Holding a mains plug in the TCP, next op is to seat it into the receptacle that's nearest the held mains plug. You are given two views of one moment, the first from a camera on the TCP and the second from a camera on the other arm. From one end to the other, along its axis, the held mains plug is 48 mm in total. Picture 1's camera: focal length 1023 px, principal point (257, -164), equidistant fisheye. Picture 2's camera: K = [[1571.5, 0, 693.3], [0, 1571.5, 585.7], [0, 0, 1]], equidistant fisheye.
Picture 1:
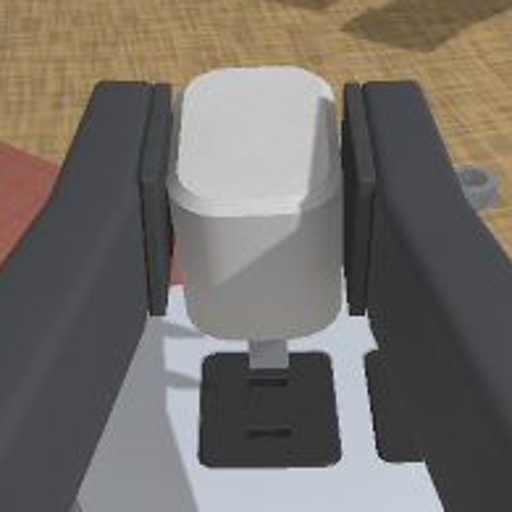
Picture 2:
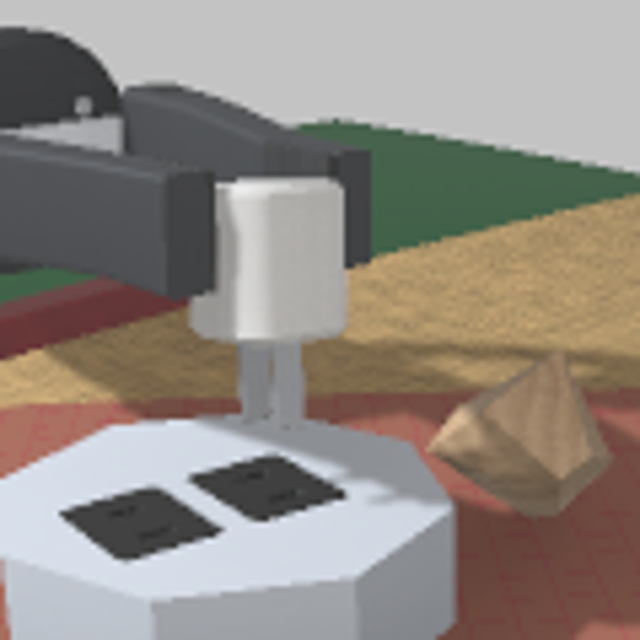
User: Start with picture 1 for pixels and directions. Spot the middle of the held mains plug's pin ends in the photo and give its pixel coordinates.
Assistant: (269, 337)

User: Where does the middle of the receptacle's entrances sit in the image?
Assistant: (268, 406)

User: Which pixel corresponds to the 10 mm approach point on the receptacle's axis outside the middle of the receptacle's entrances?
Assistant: (268, 367)

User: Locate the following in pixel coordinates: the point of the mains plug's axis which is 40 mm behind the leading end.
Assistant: (256, 168)

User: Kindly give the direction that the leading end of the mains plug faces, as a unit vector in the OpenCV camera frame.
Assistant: [0.05, 0.91, 0.40]

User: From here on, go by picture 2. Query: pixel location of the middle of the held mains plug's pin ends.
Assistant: (273, 424)

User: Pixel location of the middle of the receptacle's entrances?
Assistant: (267, 486)

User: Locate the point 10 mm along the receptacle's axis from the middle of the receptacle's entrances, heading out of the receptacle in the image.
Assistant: (266, 440)

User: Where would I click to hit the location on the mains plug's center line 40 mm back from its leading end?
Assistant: (264, 222)

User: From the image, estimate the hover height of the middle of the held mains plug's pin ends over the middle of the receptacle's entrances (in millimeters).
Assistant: 14.4 mm

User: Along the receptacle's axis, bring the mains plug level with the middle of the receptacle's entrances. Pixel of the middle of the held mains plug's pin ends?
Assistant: (274, 491)

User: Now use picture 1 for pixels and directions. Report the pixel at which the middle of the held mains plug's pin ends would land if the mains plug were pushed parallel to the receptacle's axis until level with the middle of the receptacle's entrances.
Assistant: (268, 393)

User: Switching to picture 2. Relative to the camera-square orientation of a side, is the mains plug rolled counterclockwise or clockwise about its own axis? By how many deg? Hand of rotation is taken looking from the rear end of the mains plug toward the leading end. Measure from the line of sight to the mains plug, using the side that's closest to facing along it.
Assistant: Can't tell exactly from this view: probably between 1° clockwise and 34° counterclockwise. A closer look or another angle would help.

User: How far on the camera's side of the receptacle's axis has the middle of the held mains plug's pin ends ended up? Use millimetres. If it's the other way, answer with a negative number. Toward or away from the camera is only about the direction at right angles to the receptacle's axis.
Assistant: +2.8

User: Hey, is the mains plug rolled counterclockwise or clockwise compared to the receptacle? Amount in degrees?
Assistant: Clockwise, 1°

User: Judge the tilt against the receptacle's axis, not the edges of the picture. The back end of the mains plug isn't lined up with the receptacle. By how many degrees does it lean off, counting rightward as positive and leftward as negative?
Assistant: -2°

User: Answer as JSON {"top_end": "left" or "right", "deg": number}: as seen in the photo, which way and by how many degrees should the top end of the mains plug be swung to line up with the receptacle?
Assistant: {"top_end": "right", "deg": 2}

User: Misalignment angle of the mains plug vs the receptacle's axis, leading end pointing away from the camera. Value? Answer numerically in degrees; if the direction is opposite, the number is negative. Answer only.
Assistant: -9

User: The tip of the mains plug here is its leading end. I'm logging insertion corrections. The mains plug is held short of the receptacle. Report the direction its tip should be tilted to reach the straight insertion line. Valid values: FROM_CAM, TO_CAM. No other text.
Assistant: FROM_CAM

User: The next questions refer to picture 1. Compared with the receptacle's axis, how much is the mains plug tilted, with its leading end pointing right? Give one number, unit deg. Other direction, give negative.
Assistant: +3

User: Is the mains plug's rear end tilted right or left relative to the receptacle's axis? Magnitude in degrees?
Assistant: Left, 3°
